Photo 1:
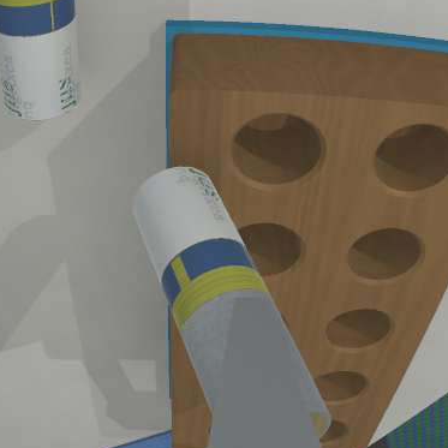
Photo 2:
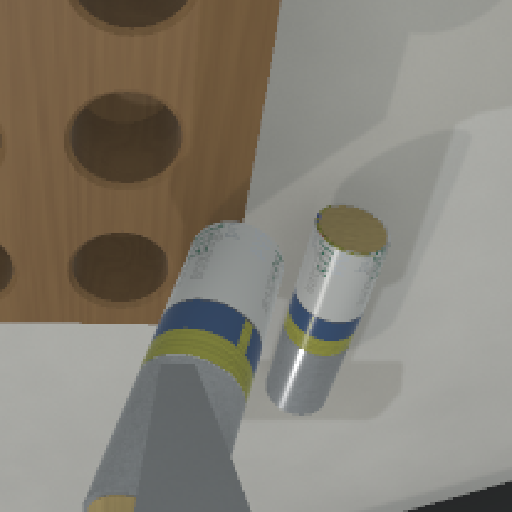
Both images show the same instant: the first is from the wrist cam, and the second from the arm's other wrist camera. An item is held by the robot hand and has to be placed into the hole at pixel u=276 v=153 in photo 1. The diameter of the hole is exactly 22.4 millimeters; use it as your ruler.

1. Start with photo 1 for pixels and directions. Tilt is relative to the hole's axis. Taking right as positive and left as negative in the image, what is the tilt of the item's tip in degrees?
-19°
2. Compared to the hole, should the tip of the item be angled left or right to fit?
Right.
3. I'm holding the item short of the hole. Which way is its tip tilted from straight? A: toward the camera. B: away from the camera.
A
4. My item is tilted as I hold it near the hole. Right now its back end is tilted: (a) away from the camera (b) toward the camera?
a
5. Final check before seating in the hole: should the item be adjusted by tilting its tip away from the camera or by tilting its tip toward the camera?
It should be adjusted by tilting its tip 3° away from the camera.
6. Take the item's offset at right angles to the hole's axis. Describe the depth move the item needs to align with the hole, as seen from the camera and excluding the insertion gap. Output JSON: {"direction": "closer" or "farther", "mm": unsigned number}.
{"direction": "closer", "mm": 8}
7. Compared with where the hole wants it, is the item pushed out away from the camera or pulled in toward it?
Pushed out
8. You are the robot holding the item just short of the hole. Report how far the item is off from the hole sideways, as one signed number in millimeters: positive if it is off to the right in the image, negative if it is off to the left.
-26 mm
